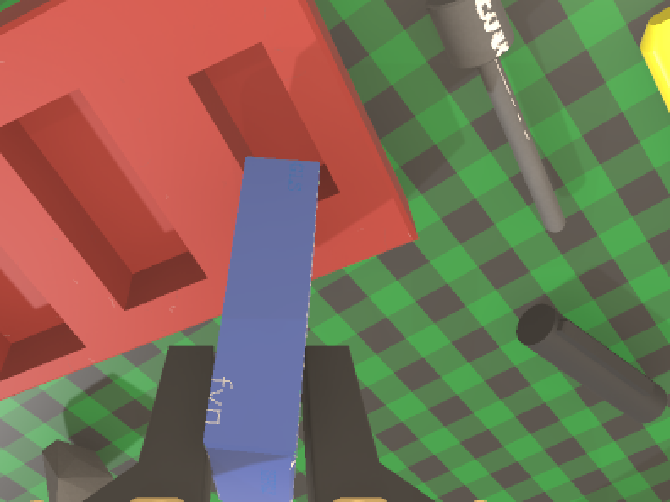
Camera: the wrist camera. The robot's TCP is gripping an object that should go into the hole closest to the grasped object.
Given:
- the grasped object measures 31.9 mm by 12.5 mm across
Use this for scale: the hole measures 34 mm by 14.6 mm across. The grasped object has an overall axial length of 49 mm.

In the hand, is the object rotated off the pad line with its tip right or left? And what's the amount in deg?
Right, 6°
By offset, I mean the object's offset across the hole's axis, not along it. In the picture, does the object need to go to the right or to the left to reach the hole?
It needs to go to the left.
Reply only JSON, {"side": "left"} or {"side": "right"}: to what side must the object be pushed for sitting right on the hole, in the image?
{"side": "left"}
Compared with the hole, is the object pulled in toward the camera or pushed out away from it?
Pushed out
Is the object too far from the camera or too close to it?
Too far from the camera, by 11.5 mm.
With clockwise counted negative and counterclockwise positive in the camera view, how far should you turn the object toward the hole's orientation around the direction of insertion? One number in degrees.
+27°
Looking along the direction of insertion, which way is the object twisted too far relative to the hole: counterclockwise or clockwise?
clockwise
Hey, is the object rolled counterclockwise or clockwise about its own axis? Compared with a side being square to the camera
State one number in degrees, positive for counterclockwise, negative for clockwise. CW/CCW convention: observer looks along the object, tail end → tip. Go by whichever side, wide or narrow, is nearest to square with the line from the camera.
3
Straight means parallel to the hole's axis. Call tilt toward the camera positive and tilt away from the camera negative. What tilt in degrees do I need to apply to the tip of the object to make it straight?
-23°
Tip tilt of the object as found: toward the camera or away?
As found, the tip is tilted 23° toward the camera.
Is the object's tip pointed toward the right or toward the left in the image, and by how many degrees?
Toward the right, 7°
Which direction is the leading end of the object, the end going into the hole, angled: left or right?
right
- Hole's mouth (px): (267, 137)
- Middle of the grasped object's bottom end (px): (282, 209)
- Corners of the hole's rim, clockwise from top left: (187, 77), (261, 41), (340, 192), (272, 220)
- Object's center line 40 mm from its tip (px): (259, 420)
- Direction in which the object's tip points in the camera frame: [0.11, -0.84, 0.54]
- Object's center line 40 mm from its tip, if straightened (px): (289, 363)
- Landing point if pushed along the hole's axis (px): (281, 190)
